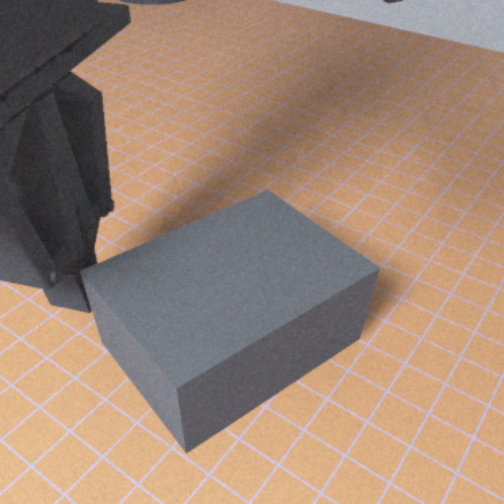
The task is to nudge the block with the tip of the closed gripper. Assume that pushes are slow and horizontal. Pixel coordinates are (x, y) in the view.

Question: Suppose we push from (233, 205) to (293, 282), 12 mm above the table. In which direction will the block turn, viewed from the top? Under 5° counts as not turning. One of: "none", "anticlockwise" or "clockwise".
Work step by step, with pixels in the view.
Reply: In the view, it goes mostly down.
The center of mass is at (231, 307). Projected to the push's height, it's at (231, 319).
The push's line passes right of the center of mass.
Pushing down, right of the center of mass, turns it clockwise.
Answer: clockwise
